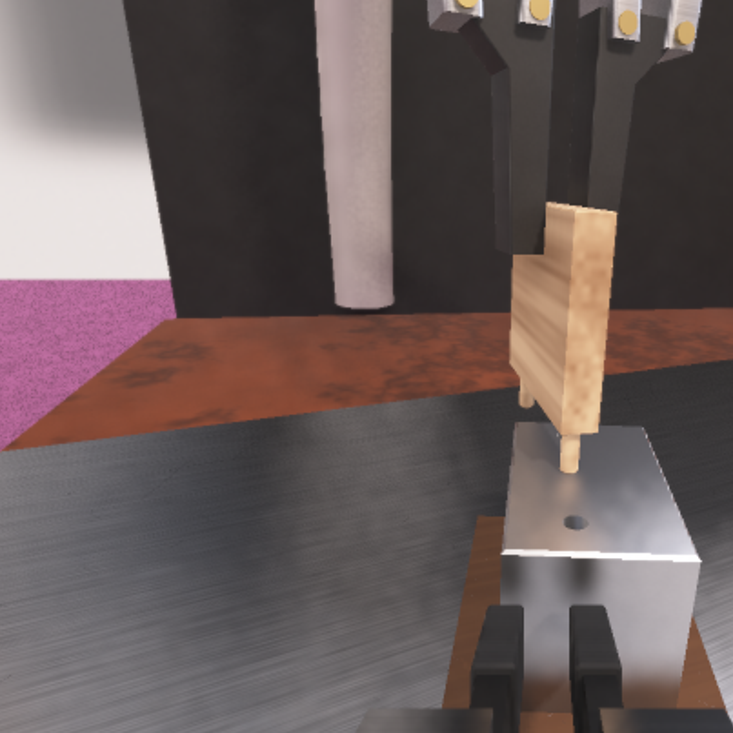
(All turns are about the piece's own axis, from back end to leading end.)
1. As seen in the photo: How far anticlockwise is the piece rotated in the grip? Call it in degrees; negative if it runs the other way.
-7
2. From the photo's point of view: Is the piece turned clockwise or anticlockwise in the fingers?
Clockwise
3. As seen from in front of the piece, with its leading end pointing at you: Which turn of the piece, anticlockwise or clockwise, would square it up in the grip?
Clockwise
